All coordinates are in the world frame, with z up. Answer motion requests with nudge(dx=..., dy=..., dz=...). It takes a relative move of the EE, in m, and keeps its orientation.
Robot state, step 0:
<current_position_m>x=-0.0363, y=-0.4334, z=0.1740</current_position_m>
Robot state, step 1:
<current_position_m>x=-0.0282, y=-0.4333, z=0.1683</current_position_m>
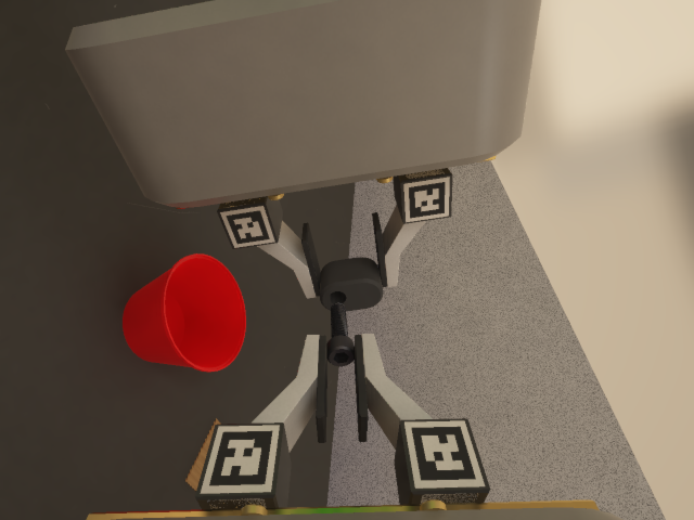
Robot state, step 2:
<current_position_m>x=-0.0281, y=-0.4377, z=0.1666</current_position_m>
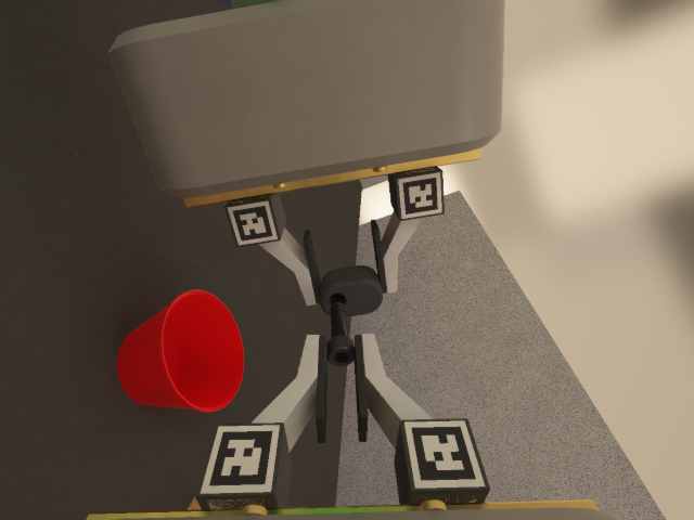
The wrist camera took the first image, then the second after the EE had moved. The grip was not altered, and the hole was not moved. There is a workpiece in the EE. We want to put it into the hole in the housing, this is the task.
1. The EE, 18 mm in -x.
nudge(dx=-0.0180, dy=0.0000, dz=0.0000)
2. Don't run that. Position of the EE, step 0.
x=-0.0363, y=-0.4334, z=0.1740
